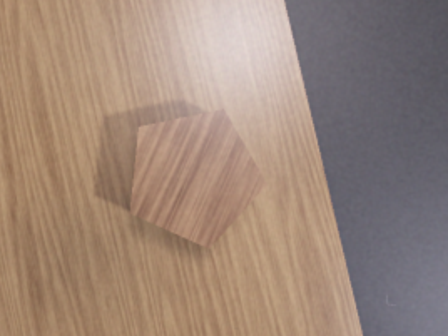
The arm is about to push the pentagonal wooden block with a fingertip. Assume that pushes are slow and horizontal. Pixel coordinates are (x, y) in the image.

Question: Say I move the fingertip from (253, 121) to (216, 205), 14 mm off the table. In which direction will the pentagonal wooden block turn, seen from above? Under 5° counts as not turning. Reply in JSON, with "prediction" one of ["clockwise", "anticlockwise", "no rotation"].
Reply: {"prediction": "clockwise"}
